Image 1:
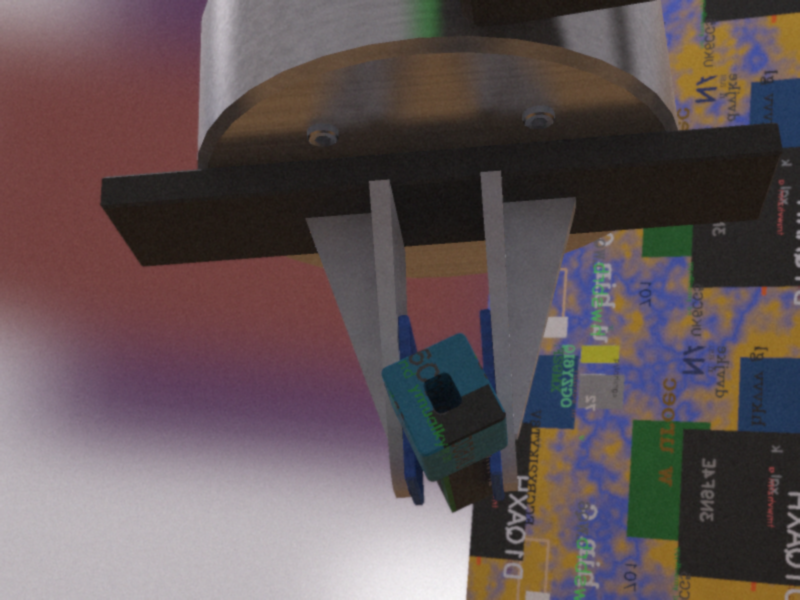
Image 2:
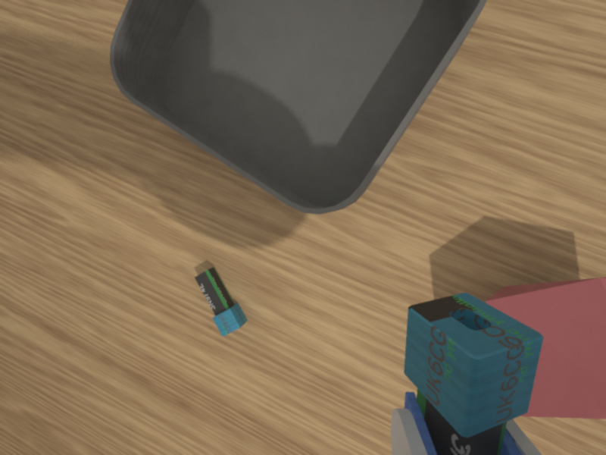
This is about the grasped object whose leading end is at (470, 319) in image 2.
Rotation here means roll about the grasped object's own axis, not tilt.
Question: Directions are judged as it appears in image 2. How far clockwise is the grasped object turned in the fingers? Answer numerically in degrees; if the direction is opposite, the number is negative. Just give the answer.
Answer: -22
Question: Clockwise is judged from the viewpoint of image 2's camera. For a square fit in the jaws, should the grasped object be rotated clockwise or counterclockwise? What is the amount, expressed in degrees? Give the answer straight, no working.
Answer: clockwise, 22°
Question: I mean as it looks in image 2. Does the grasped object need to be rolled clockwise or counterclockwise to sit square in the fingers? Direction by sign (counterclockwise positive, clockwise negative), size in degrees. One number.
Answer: -22
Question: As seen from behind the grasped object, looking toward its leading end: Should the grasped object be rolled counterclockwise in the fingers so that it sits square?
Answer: yes
